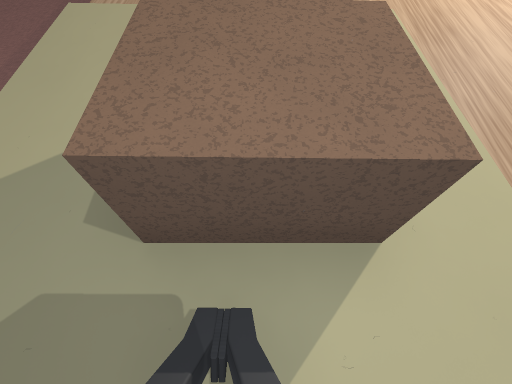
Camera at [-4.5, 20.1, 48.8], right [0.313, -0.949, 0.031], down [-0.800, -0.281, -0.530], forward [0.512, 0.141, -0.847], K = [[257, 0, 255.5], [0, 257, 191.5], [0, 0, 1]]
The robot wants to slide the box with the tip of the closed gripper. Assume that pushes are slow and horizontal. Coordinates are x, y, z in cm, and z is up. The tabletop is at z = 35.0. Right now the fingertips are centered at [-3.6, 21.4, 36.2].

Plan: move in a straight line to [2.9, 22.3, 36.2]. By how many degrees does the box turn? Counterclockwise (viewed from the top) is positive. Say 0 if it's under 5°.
0

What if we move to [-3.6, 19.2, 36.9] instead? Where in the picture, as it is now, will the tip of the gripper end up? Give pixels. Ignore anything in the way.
[274, 336]

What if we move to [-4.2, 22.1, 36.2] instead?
[203, 329]

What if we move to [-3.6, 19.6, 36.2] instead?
[264, 333]
